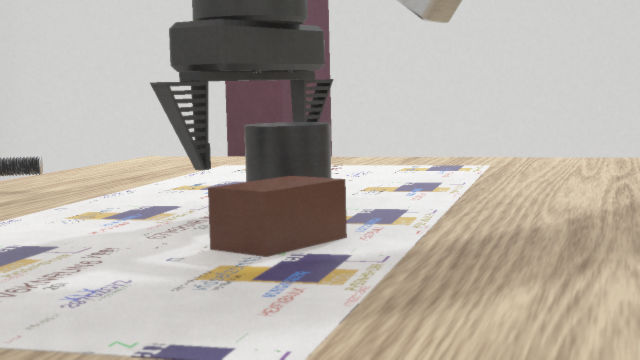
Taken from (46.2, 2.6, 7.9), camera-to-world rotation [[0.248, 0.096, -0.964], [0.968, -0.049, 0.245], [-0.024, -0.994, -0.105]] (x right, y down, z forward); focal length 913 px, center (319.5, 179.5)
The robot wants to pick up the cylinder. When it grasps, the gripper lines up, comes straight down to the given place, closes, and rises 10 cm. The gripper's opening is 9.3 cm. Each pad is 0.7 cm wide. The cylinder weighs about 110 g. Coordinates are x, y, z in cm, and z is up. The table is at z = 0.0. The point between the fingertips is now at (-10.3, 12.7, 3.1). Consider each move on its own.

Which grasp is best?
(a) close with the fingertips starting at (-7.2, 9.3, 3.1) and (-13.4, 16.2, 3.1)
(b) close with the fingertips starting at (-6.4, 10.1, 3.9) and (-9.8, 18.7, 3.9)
(b)

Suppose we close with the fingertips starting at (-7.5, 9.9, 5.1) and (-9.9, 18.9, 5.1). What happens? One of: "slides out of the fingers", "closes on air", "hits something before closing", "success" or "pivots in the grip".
success

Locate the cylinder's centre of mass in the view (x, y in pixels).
(288, 168)
